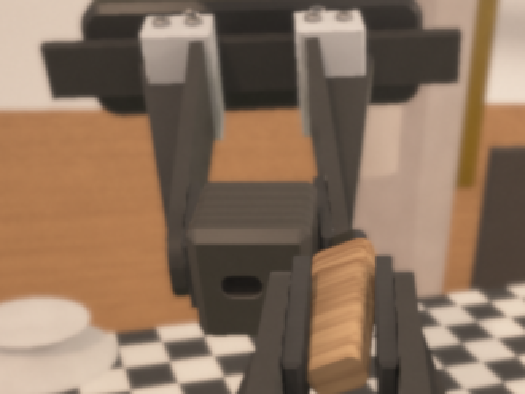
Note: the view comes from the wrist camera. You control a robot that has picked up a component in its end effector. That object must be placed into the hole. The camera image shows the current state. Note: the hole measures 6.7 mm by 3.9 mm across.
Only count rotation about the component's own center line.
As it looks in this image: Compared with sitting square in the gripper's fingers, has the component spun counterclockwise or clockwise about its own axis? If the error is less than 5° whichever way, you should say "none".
Counterclockwise

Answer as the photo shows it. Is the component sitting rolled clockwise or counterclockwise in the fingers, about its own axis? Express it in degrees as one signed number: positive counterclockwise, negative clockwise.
22

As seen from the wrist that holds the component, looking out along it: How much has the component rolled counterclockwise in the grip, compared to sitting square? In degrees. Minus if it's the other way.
22
